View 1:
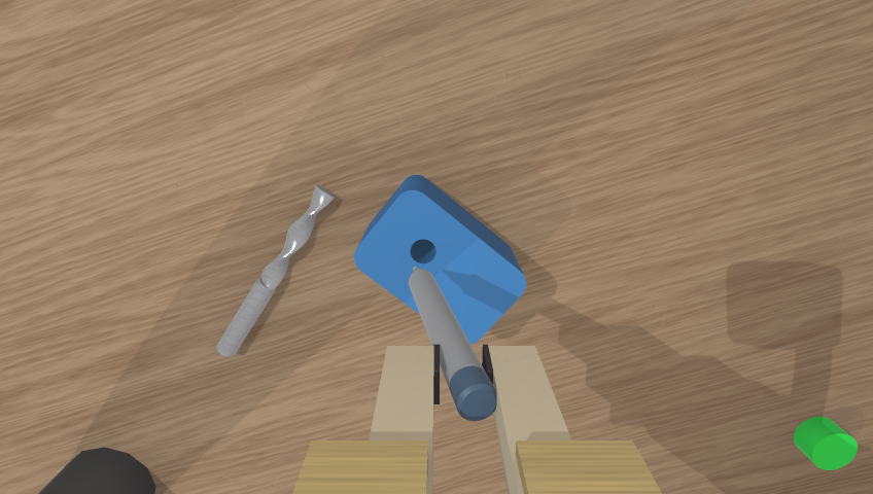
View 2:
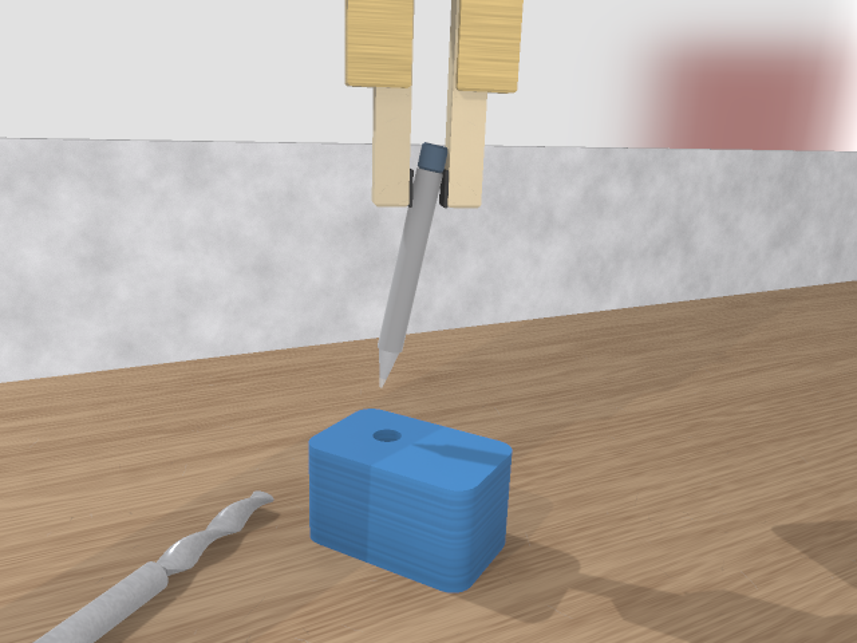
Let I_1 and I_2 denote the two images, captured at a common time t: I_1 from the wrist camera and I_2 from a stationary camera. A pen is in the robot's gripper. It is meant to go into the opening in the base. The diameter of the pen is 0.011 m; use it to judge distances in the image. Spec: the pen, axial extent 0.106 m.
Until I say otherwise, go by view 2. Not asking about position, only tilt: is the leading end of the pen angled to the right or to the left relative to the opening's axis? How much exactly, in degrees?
11° left
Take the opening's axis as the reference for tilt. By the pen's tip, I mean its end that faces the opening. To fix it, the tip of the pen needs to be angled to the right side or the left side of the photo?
It needs to be angled to the right side.
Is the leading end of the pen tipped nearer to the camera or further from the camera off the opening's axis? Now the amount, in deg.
2° nearer
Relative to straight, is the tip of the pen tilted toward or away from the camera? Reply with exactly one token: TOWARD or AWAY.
TOWARD
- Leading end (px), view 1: (414, 267)
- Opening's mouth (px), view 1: (423, 251)
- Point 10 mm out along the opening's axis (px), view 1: (422, 258)
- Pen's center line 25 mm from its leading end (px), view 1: (424, 287)
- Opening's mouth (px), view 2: (387, 435)
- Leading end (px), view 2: (381, 387)
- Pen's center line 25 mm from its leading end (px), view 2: (393, 333)
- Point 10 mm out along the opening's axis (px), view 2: (387, 414)
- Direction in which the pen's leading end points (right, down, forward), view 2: [-0.23, 0.94, 0.24]
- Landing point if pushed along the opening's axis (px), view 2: (380, 435)
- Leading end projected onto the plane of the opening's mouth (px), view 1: (416, 251)
